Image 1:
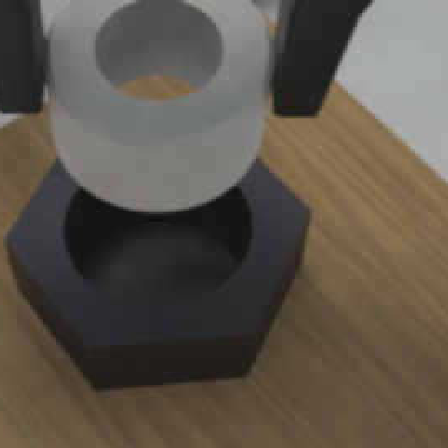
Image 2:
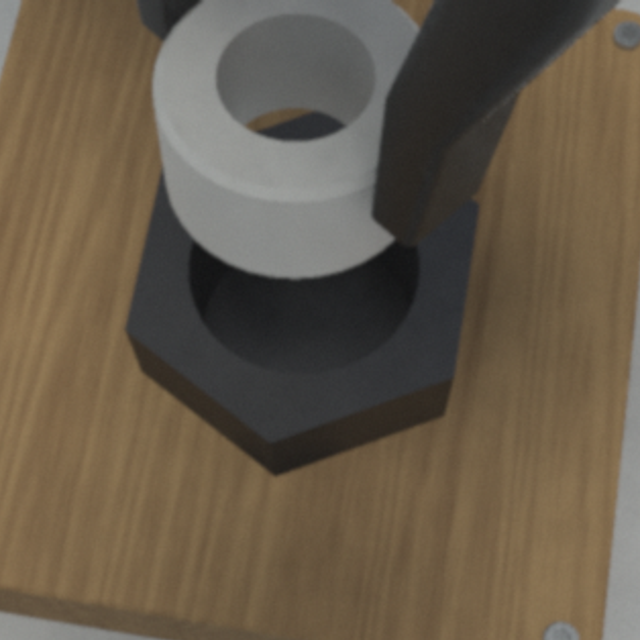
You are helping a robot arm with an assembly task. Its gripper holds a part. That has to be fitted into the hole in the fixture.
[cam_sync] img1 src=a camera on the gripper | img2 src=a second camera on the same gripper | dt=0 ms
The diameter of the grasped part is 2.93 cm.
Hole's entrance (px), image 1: (157, 225)
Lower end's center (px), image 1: (157, 122)
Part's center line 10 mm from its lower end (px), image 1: (158, 72)
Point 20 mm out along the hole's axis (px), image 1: (154, 139)
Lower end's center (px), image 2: (294, 166)
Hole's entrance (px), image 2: (303, 266)
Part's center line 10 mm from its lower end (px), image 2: (295, 106)
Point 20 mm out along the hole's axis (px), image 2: (299, 184)
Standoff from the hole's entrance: 23 mm
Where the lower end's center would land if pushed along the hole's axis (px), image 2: (300, 264)
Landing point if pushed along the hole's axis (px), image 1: (160, 225)

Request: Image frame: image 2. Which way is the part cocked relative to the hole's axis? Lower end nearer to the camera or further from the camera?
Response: Nearer

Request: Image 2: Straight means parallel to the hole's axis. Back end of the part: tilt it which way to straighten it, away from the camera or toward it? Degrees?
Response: Toward the camera, 5°

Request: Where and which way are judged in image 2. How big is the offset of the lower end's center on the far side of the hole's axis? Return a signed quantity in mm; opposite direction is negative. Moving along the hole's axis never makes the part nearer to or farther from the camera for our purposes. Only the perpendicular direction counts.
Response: 0

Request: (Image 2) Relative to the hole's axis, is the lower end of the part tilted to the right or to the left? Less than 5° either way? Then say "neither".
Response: neither

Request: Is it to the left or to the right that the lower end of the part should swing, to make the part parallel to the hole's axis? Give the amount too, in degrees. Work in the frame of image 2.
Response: 2° right

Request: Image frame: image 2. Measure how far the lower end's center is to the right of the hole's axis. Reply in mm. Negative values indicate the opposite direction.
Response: 0
